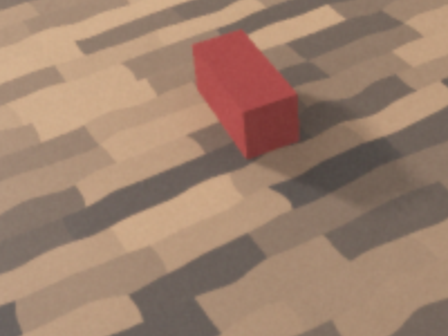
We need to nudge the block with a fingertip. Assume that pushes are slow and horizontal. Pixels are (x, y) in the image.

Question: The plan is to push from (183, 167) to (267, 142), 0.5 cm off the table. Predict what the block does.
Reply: It slides, and turns counterclockwise by about 35° (seen from above).
